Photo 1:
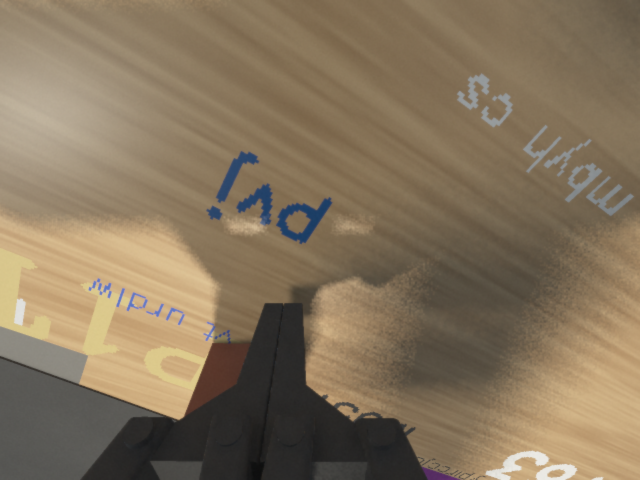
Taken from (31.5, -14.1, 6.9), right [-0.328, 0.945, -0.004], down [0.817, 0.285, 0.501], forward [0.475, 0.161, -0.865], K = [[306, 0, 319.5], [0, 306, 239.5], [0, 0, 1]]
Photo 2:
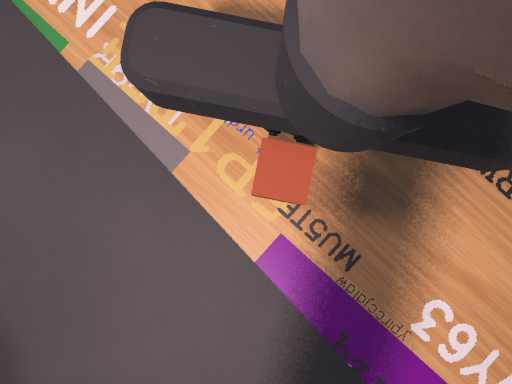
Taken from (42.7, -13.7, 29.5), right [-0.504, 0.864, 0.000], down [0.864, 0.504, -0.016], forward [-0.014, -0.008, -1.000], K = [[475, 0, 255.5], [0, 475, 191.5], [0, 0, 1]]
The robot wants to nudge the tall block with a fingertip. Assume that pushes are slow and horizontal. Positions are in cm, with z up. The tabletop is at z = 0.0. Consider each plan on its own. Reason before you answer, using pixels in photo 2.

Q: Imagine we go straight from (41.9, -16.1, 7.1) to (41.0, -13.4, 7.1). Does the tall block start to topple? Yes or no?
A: Center of mass: (279, 175)
Path: (219, 159) to (278, 171)
The push is 7.1 cm up, and the edge of the base is 1.3 cm past the center of mass.
Tipping takes table friction over about 0.2, and most tables have more.
Answer: Yes

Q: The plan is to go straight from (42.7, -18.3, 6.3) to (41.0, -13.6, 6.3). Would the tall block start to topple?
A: Center of mass: (279, 175)
Path: (174, 151) to (274, 171)
The push is 6.3 cm up, and the edge of the base is 1.3 cm past the center of mass.
Tipping takes table friction over about 0.2, and most tables have more.
Answer: Yes.
